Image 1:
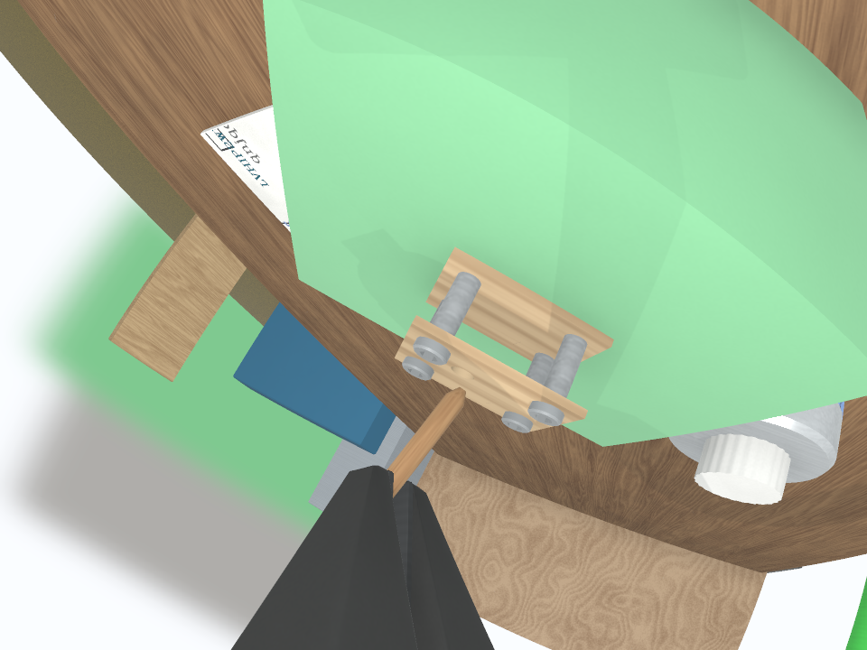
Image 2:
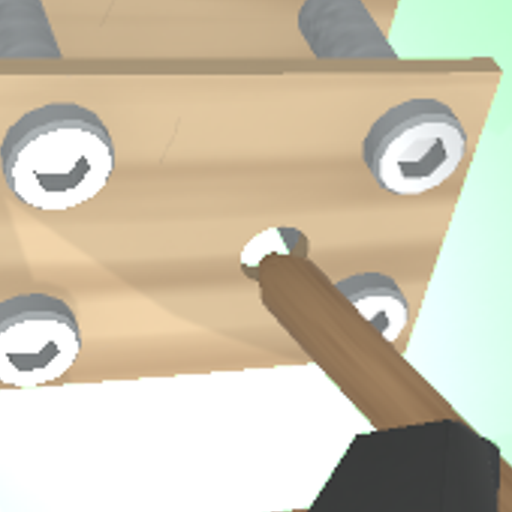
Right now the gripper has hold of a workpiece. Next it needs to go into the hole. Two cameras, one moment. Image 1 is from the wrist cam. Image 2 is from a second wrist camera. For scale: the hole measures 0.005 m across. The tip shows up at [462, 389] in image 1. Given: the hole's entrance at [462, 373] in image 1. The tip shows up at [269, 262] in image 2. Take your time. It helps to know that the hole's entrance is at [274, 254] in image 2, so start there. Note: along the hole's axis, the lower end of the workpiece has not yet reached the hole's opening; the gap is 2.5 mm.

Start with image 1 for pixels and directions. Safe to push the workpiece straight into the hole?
Not yet. Swing the workpiece's rear end 10 degrees to the right and 5 degrees toward the viewer, pivoting on its tip. Shift the workpiece 1.4 mm to the left and 1.8 mm toward the viewer. Then slide it straight in.

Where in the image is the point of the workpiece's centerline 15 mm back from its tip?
[415, 450]

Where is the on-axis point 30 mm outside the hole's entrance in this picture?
[390, 512]

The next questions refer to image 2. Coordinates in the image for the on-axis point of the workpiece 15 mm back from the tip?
[395, 398]

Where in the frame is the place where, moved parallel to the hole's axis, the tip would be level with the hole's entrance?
[256, 238]

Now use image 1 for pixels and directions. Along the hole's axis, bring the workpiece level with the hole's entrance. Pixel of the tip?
[468, 378]
